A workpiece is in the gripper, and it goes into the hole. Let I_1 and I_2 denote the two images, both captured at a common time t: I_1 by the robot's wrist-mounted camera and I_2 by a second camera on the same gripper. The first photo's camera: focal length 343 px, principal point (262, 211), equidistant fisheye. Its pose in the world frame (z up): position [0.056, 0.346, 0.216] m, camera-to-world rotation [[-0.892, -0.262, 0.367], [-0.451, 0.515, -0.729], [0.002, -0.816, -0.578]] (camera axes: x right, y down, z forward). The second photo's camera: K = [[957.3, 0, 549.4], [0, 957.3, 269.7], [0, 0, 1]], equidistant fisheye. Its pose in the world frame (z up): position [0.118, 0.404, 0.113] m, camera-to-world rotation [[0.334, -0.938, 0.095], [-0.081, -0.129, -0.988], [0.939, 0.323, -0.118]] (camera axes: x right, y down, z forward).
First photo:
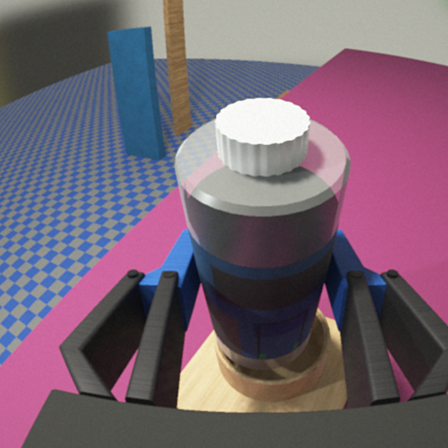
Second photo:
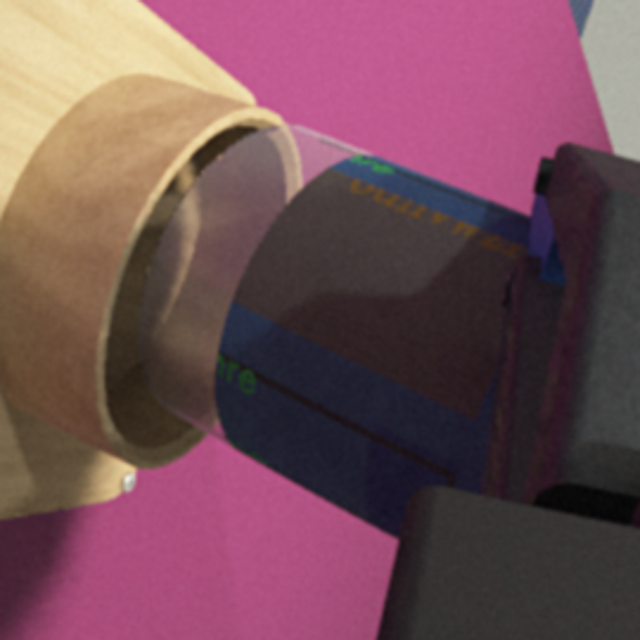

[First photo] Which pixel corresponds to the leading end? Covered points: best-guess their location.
(262, 326)

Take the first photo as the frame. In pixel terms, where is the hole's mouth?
(272, 332)

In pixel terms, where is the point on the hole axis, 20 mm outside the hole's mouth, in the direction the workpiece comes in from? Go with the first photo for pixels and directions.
(272, 313)

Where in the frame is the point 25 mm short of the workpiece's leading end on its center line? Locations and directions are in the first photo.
(262, 307)

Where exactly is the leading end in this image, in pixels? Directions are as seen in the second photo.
(240, 271)

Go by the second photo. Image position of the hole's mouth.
(212, 293)

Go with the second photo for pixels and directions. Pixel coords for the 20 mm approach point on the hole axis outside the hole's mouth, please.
(299, 328)

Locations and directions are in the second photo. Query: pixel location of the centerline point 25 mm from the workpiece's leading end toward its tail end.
(343, 321)

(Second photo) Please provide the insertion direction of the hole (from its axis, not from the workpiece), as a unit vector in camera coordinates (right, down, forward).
[-0.94, -0.32, 0.12]

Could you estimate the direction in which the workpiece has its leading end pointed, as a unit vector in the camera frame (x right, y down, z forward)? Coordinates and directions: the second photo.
[-0.89, -0.37, 0.27]

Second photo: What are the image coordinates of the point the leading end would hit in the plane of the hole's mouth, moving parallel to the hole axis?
(220, 263)

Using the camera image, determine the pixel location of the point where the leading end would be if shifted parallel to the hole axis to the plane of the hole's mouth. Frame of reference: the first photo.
(262, 330)

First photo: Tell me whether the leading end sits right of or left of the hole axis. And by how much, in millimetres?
6.2 mm left

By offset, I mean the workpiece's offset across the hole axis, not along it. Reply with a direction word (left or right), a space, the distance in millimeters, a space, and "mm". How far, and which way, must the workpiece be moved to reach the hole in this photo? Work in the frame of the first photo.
right 6.2 mm

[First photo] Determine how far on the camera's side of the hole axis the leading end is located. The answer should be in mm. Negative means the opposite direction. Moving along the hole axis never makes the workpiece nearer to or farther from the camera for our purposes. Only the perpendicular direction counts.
-1.4

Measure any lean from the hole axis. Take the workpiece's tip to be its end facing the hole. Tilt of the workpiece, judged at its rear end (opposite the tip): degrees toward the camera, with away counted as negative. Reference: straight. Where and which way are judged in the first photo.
9°

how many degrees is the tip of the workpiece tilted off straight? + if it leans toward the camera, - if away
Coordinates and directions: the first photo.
-9°
